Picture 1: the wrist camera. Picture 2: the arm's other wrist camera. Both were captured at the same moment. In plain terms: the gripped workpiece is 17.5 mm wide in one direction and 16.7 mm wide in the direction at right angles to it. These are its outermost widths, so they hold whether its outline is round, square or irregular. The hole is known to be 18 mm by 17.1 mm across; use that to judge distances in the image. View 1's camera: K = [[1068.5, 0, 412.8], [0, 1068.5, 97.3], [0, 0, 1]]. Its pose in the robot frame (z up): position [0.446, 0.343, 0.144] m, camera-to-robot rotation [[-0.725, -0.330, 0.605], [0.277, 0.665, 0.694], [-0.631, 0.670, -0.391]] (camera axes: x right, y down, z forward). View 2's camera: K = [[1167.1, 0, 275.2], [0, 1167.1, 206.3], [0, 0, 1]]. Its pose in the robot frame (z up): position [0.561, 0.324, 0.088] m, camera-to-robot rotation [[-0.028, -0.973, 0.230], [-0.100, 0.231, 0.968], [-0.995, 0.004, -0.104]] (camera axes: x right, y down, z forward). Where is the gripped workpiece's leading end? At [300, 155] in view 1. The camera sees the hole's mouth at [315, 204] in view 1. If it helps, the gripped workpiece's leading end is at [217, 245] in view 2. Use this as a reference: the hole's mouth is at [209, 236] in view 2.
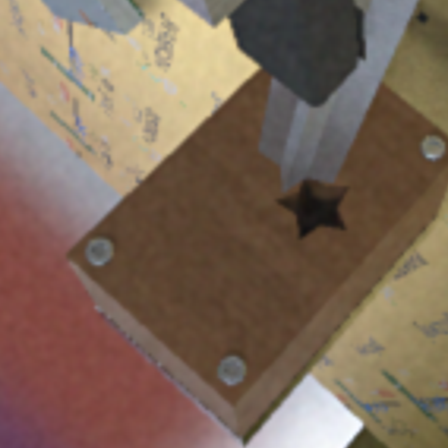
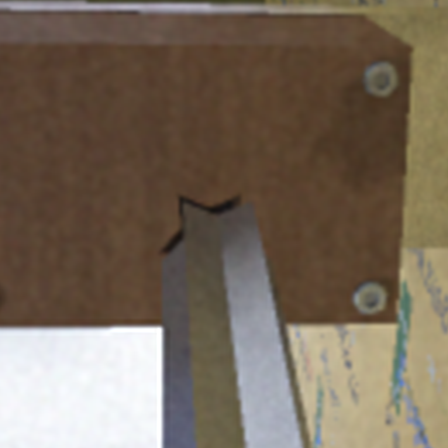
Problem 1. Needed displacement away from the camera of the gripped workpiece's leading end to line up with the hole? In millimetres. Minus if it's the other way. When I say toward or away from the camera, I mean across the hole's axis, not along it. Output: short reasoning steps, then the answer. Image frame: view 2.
View 2: tip at [217, 245], hole at [209, 236]
View 1: tip at [300, 155], hole at [315, 204]
Let g be the gap along the axis, d the offset away from view 2's camera, and s the offset to the right in view 2
s ≈ 1.0 mm
In view 2 it looks 1.6 mm out along the axis: 0.3 g + 0.96 d - 0.01 s = 1.6
In view 1 it looks 10.3 mm out along the axis: 0.33 g - 0.44 d + 0.84 s = 10.3
Solving: g = 21.8 mm, d = -5.1 mm
Answer: 5.1
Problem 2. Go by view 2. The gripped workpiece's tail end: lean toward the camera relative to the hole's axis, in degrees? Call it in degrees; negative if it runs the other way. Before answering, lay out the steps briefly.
Tip at [217, 245]
50 mm back along its center line: [237, 419]
If it were straight, that would be at [240, 374]
The difference has a component of 44.8 px away from the camera
At about 7.84 px/mm, that's 44.8 / 7.84 = 5.7 mm
Its tail end leans asin(5.7 / 50) = 7° that way, so its tip points toward the camera
Answer: -7
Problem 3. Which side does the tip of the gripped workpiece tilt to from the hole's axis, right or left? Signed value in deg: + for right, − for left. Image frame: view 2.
1
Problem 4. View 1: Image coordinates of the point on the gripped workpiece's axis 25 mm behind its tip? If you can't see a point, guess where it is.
[313, 116]
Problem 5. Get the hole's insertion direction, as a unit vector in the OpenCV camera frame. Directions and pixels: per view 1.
[-0.11, 0.42, 0.90]
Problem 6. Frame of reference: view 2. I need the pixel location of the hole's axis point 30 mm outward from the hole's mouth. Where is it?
[218, 294]
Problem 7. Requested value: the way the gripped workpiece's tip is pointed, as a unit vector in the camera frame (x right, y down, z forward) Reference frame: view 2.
[-0.09, -0.38, 0.92]
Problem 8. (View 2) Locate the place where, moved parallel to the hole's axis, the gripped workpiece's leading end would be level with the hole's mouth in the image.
[210, 207]
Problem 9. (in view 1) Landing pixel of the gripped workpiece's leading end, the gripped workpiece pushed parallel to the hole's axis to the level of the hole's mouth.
[299, 190]
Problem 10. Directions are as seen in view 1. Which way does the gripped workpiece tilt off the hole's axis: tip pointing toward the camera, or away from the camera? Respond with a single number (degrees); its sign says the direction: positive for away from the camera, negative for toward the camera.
4
